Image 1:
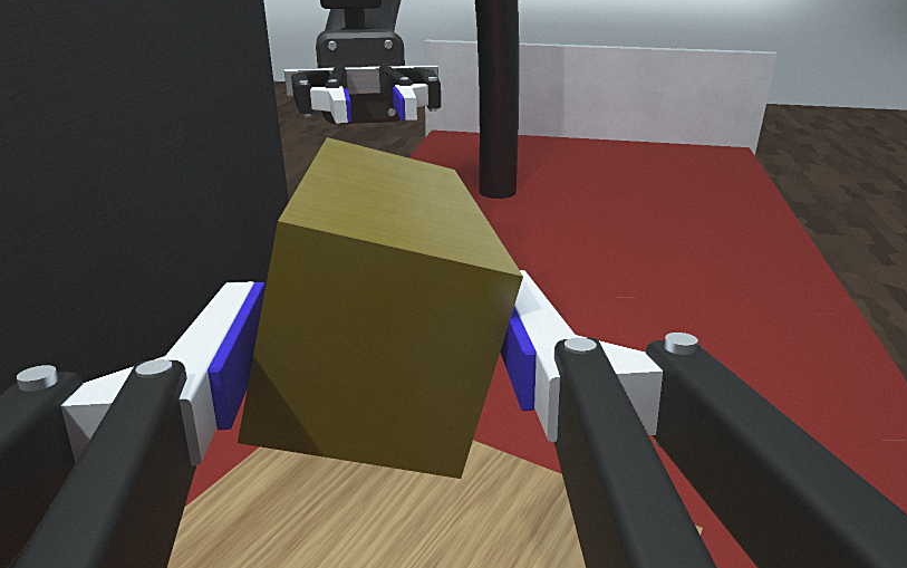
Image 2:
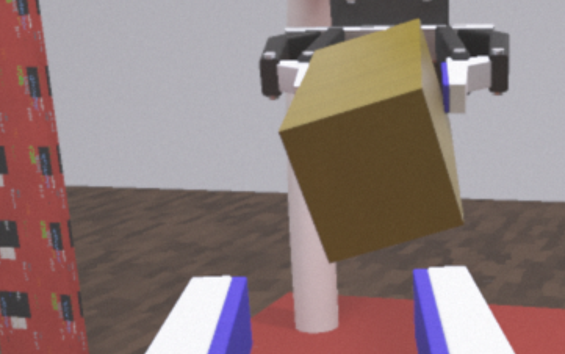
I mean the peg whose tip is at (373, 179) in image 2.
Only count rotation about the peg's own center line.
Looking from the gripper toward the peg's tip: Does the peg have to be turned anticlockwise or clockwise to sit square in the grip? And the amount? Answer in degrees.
16° anticlockwise
